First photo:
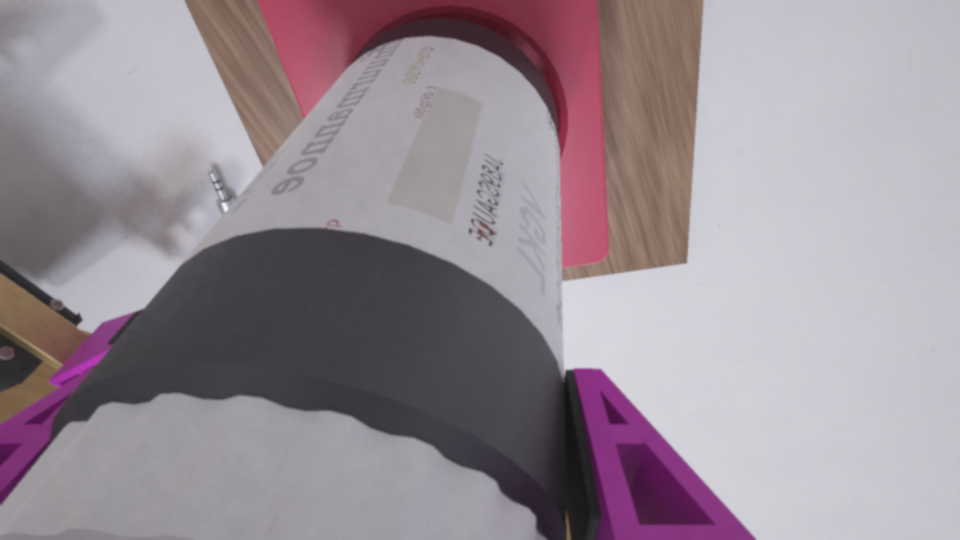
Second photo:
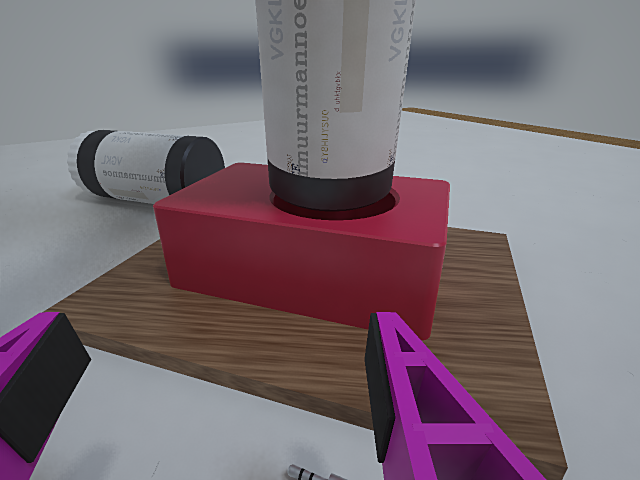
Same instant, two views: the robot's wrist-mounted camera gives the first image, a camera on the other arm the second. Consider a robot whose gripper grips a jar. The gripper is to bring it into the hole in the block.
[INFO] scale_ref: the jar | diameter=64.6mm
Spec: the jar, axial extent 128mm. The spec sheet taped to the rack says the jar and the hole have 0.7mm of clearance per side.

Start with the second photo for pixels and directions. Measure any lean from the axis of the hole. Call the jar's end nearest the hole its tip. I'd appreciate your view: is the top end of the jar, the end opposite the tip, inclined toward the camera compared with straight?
Yes
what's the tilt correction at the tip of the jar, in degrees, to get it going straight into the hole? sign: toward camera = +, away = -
+7.2°
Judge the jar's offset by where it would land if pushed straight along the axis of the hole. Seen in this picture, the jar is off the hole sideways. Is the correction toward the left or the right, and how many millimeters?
Toward the right, 2.2 mm
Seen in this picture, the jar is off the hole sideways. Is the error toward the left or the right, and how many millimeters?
Toward the left, 2.2 mm
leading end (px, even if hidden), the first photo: x=448, y=133
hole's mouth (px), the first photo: x=454, y=131
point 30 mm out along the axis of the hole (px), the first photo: x=449, y=174
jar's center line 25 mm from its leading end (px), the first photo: x=434, y=176
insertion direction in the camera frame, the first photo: [0.00, -0.59, 0.80]
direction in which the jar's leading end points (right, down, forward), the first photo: [0.11, -0.64, 0.76]
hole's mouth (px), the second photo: x=334, y=194
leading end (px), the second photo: x=330, y=183
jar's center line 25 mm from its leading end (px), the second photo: x=331, y=137
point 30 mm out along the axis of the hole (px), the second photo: x=335, y=138
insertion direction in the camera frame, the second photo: [0.01, 0.89, 0.45]
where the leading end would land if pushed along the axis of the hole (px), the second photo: x=330, y=194
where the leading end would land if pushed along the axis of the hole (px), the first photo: x=449, y=125
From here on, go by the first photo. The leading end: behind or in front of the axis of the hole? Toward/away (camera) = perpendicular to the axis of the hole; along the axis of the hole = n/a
in front
